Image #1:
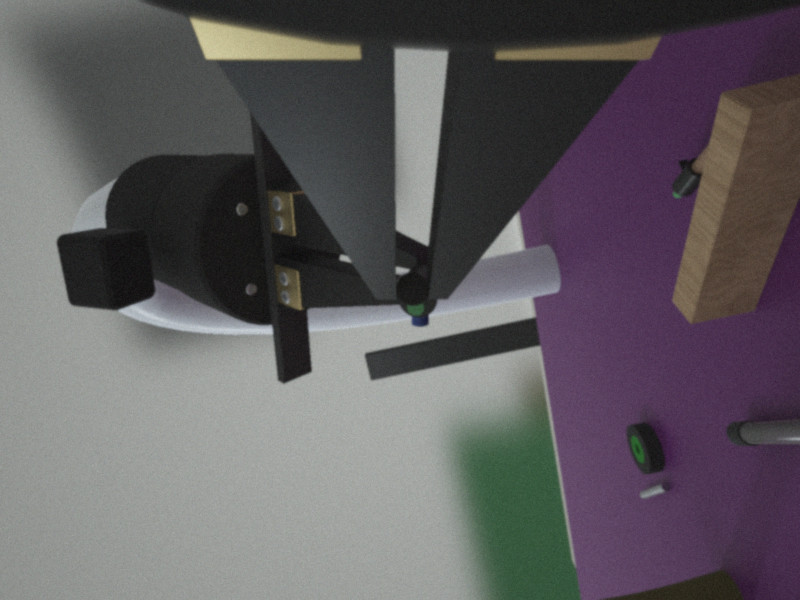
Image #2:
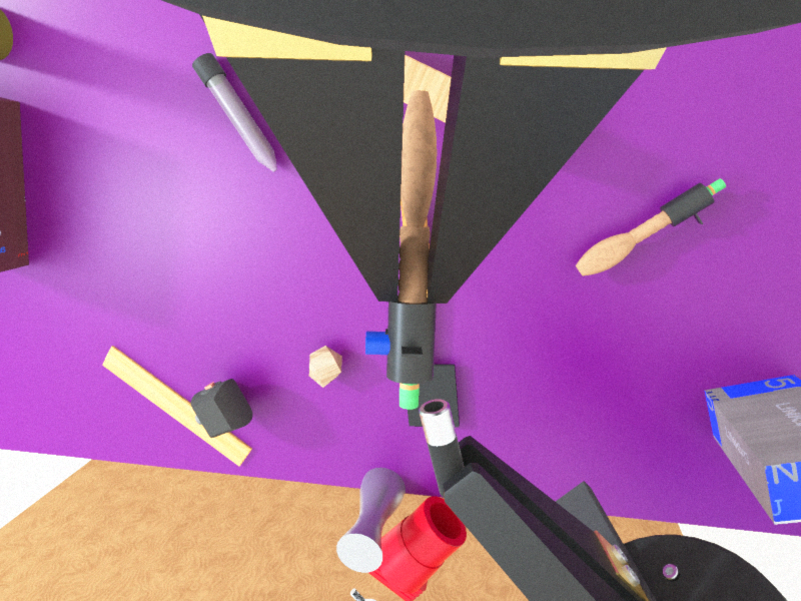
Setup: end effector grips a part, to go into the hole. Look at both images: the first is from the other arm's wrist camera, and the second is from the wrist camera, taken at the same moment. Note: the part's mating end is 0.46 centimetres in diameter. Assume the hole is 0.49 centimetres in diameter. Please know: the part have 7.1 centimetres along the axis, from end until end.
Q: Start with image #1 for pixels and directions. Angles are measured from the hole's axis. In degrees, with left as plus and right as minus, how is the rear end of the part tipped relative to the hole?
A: -7°
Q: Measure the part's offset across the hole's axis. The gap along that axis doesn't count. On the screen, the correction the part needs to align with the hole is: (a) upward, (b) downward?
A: (a) upward
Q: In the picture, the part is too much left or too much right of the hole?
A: Too much right
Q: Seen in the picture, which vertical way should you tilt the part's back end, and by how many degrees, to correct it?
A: Down, 15°
